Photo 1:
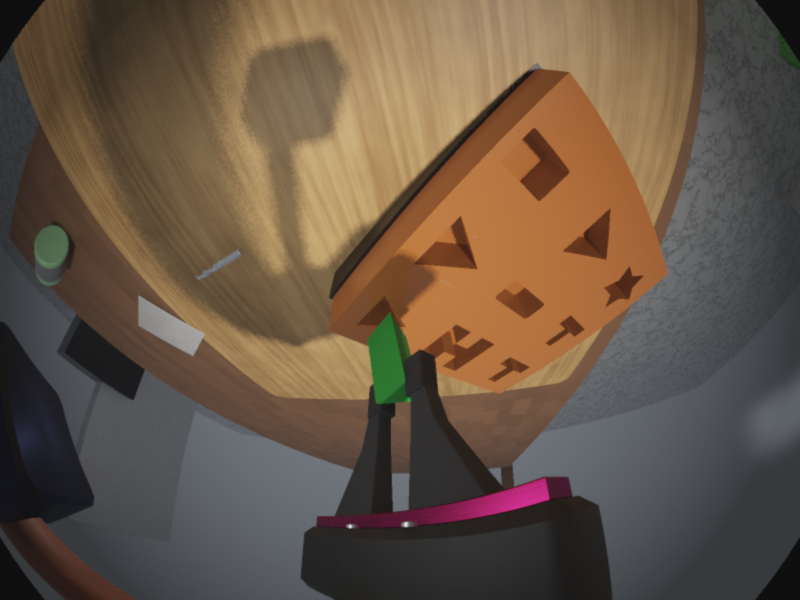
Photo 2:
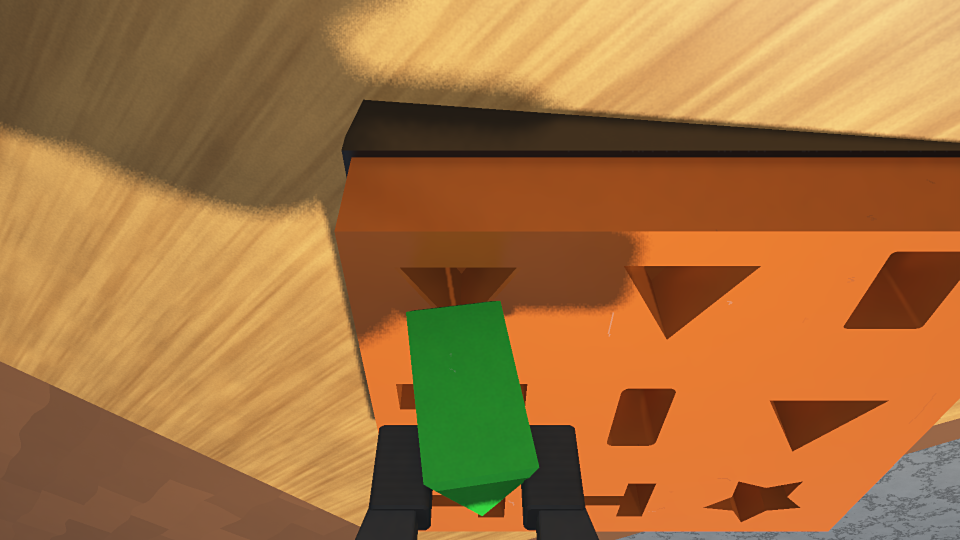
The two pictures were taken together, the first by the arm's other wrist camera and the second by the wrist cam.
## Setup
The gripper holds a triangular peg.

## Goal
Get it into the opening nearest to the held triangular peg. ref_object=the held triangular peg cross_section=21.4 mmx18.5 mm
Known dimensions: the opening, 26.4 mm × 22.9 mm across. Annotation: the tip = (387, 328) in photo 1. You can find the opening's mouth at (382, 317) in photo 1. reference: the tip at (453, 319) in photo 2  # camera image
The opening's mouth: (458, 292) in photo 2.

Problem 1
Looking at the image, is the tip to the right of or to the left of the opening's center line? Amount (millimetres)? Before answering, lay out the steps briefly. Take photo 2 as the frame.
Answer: Tip at (453, 319), opening at (458, 292)
Gap along the axis ≈ 4.7 mm
Pushed straight in, it lands at (454, 304)
Its miss has a component of 4.5 px to the left
Scale that way ≈ 4.25 px/mm
Offset = 4.5 / 4.25 = 1.1 mm
=> Left, 1.1 mm

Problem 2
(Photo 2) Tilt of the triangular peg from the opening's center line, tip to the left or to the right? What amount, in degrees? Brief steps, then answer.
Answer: Tip at (453, 319)
30 mm back along its center line: (472, 435)
If it were straight, that would be at (449, 434)
The difference has a component of 23.2 px to the right
At about 4.98 px/mm, that's 23.2 / 4.98 = 4.7 mm
Its rear end leans asin(4.7 / 30) = 9° that way, so its tip points to the left
=> Left, 9 degrees

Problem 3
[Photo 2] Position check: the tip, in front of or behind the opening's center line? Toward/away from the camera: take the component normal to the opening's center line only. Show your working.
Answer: Photo 2: tip at (453, 319), opening at (458, 292)
Photo 1: tip at (387, 328), opening at (382, 317)
Let g be the gap along the axis, d the offset away from photo 2's camera, and s the offset to the right in photo 2
s ≈ -1.1 mm
In photo 2 it looks 6.2 mm out along the axis: 0.74 g + 0.67 d = 6.2
In photo 1 it looks 2.6 mm across the axis (right is positive): 0.79 d + 0.61 s = 2.6
Solving: g = 4.6 mm, d = 4.1 mm
=> Behind
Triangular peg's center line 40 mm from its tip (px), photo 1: (400, 391)
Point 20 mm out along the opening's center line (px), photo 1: (383, 348)
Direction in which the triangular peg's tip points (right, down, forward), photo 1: [-0.17, -0.61, 0.77]
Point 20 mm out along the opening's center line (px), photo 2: (457, 362)
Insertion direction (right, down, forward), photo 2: [0.00, -0.72, 0.69]
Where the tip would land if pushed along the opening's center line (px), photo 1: (387, 321)

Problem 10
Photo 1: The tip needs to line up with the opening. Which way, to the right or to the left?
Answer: Left

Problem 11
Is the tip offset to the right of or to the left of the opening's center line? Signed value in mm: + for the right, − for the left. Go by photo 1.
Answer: 2.6
